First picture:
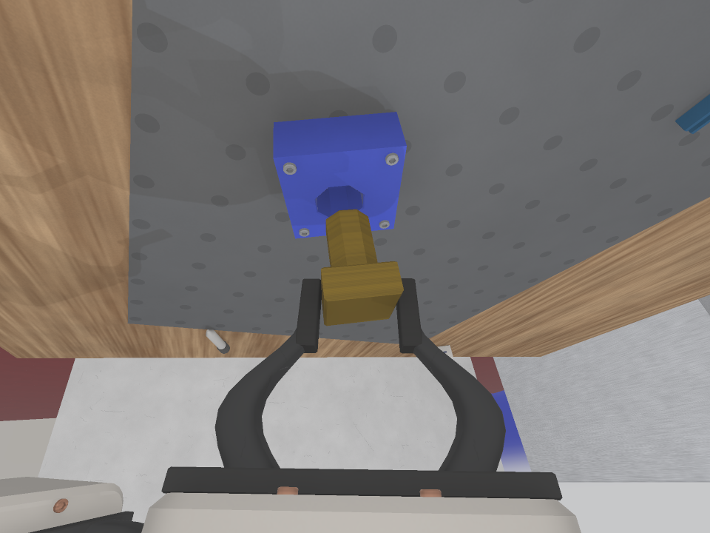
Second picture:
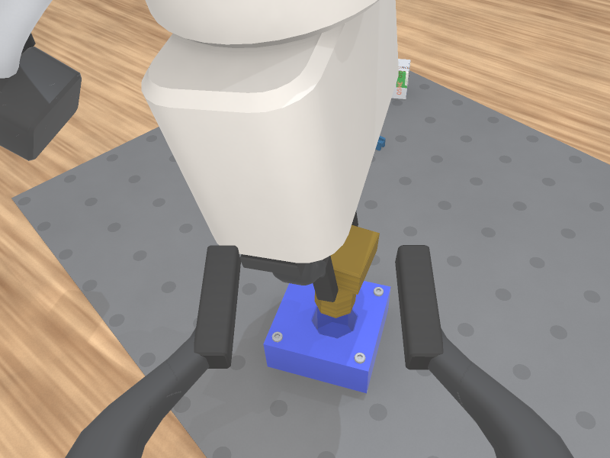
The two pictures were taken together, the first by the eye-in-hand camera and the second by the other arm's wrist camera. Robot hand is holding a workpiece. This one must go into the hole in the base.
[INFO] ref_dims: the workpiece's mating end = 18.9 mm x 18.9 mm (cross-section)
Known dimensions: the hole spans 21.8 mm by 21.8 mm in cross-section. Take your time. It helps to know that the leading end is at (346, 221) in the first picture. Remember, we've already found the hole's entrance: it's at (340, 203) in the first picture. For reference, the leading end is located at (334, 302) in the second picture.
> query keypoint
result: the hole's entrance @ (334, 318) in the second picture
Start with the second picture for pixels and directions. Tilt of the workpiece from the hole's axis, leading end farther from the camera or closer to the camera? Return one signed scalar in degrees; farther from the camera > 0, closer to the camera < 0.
-1
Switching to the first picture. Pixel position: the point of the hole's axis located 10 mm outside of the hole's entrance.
(342, 220)
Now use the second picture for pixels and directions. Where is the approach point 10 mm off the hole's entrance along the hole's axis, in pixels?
(334, 306)
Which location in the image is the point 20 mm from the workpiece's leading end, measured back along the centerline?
(336, 276)
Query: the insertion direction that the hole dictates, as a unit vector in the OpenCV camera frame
[0.05, 0.69, 0.72]
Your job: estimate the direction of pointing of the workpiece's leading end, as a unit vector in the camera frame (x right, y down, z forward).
[-0.01, 0.70, 0.71]
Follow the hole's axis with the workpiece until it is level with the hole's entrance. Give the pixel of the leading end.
(334, 315)
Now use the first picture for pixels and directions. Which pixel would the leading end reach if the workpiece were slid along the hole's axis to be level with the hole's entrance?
(343, 203)
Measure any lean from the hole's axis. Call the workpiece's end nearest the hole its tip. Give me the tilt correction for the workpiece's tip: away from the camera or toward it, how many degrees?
Away from the camera, 3°
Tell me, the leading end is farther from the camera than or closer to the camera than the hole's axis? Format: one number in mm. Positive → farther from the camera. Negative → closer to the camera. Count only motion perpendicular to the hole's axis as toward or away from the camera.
-0.2
